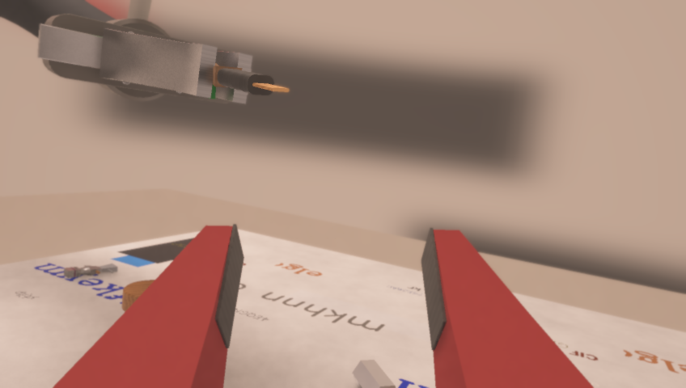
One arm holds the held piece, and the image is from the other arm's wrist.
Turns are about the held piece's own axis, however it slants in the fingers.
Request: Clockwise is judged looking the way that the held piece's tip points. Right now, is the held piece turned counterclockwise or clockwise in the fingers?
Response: Clockwise
